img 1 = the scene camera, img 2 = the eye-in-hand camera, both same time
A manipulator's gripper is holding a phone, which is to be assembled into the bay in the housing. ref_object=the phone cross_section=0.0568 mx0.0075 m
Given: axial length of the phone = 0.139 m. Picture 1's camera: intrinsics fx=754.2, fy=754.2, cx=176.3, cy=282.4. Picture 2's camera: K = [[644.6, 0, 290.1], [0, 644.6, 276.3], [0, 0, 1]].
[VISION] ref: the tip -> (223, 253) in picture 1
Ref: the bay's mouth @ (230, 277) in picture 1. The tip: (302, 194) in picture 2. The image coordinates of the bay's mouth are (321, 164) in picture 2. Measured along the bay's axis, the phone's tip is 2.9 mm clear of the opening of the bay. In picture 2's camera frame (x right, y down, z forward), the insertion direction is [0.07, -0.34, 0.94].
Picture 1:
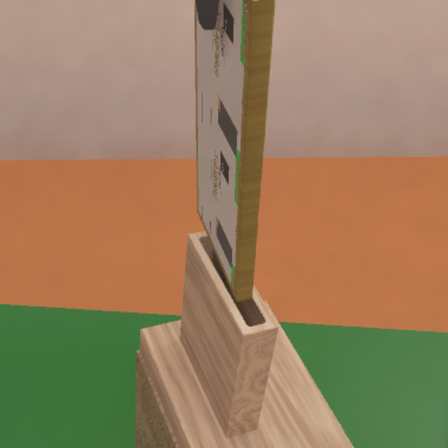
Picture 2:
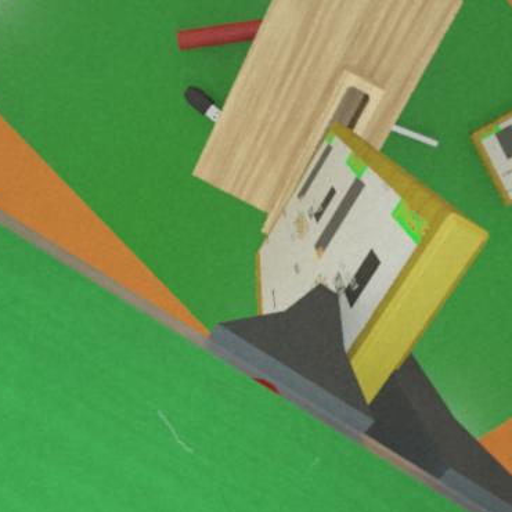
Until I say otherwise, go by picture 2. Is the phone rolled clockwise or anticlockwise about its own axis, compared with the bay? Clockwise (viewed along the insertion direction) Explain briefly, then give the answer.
Across its tip, its midline runs from (264, 257) to (341, 127)
Matched to the bay, that would run from (268, 259) to (337, 125)
So it's rolled about 3° clockwise
=> Clockwise
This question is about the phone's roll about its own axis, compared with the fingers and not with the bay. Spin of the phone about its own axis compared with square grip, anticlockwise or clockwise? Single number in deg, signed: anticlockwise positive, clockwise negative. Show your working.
Across its tip, its midline runs from (264, 257) to (341, 127)
Square in the fingers, that would run from (262, 255) to (344, 129)
So it's rolled about 3° anticlockwise
=> 3
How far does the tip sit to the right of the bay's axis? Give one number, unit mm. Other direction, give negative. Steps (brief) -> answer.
Tip at (302, 194), bay at (321, 164)
Gap along the axis ≈ 2.9 mm
Pushed straight in, it lands at (302, 192)
Its miss has a component of 18.1 px to the left
Scale that way ≈ 2.76 px/mm
Offset = 18.1 / 2.76 = 6.6 mm
=> -6.6
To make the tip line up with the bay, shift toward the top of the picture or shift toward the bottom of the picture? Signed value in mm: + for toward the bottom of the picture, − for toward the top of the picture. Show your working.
Tip at (302, 194), bay at (321, 164)
Gap along the axis ≈ 2.9 mm
Pushed straight in, it lands at (302, 192)
Its miss has a component of 28.2 px toward the bottom of the picture
Scale that way ≈ 2.74 px/mm
Offset = 28.2 / 2.74 = 10.3 mm
=> -10.3
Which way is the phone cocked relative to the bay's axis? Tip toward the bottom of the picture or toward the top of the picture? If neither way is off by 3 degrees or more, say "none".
none
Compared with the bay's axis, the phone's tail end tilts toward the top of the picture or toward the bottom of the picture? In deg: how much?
Up, 1 degree
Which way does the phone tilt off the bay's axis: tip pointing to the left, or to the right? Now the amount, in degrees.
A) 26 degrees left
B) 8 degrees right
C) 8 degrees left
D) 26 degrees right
C
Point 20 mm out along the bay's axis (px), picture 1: (235, 242)
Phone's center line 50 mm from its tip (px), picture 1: (225, 169)
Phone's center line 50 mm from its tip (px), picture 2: (315, 230)
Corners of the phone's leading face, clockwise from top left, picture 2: (335, 124), (347, 131), (270, 260), (258, 254)
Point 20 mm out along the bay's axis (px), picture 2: (319, 175)
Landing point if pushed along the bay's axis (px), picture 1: (222, 258)
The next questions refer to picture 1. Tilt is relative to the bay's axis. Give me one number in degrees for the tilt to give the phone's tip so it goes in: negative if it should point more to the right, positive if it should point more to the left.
+4°
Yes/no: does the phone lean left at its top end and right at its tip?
yes
